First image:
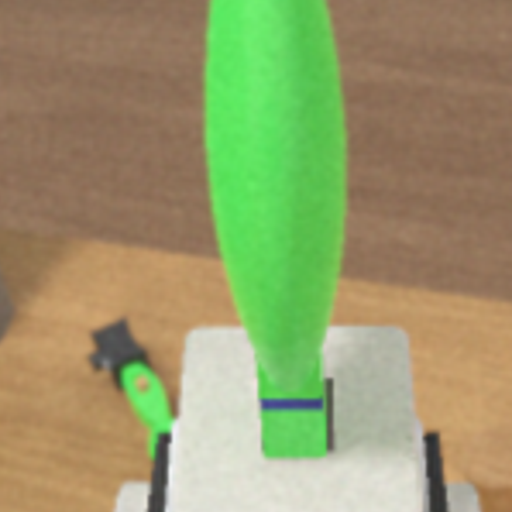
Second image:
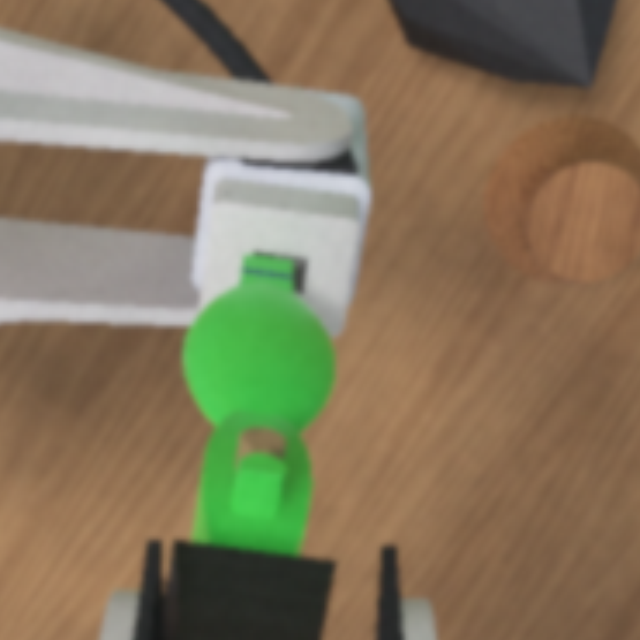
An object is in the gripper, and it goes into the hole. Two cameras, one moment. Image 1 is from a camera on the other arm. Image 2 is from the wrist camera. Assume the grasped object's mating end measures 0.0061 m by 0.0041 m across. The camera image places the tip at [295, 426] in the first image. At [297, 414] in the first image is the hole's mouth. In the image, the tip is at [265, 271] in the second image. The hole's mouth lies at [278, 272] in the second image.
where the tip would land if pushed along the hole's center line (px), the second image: [265, 269]
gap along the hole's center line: 0.5 mm
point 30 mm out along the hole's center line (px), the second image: [272, 398]
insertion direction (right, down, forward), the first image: [0.00, 0.80, 0.59]
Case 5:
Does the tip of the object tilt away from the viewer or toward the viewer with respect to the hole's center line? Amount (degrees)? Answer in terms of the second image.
away, 2°
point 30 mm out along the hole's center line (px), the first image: [296, 49]
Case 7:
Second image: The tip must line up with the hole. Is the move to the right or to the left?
right
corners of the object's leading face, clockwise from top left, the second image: [243, 252], [292, 259], [287, 289], [238, 283]
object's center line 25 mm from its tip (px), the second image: [259, 364]
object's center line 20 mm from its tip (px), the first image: [280, 196]
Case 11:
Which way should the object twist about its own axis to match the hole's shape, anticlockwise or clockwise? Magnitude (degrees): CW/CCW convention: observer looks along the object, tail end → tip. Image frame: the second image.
anticlockwise, 1°
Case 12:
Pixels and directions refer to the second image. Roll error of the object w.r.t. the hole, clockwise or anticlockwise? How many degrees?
clockwise, 1°
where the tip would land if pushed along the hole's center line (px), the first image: [295, 431]
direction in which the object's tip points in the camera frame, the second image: [0.01, -0.40, 0.92]
